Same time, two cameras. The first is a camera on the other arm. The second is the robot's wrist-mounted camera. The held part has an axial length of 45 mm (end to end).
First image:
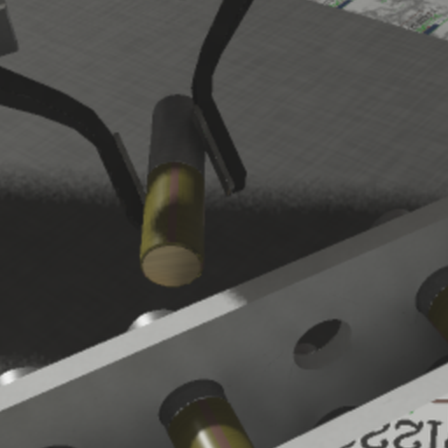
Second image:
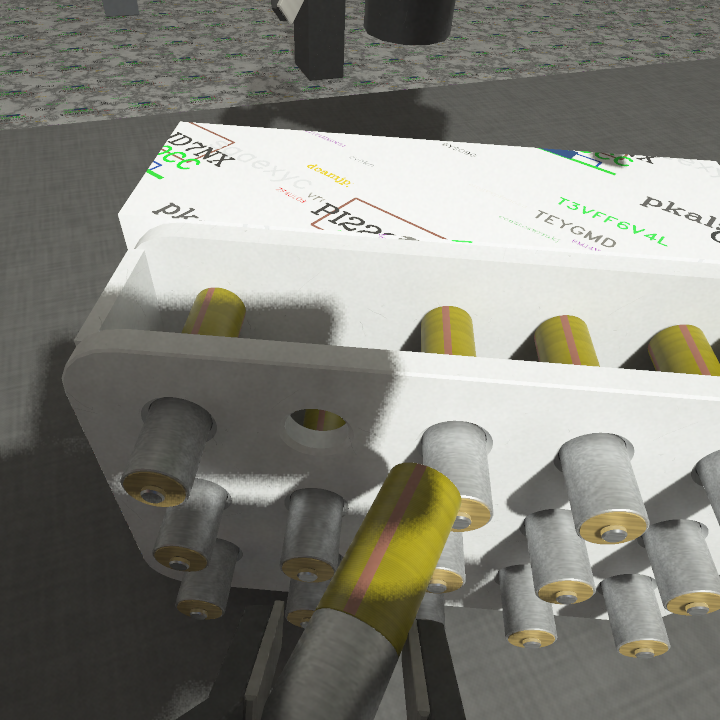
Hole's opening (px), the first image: (310, 326)
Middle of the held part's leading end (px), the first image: (171, 266)
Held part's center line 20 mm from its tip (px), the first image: (175, 190)
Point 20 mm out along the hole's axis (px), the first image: (262, 258)
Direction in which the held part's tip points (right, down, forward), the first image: [0.12, 0.69, -0.71]
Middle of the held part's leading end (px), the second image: (425, 487)
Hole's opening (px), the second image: (316, 433)
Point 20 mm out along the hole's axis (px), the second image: (300, 543)
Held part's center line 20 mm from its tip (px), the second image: (362, 620)
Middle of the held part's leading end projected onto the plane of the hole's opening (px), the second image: (423, 400)
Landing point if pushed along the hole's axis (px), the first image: (205, 325)

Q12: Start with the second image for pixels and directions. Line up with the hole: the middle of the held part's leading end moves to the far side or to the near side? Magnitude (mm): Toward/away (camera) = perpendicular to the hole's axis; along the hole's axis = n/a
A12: 10.3 mm to the far side

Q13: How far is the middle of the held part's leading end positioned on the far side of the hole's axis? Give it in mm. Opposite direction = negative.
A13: -10.3

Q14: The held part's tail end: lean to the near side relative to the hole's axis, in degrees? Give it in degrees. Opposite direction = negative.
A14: 1

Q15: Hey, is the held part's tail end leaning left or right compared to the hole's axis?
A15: Left

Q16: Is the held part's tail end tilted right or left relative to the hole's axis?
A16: Left

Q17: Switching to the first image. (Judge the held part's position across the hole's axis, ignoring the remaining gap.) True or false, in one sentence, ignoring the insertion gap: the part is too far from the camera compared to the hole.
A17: False, it is not too far from the camera.
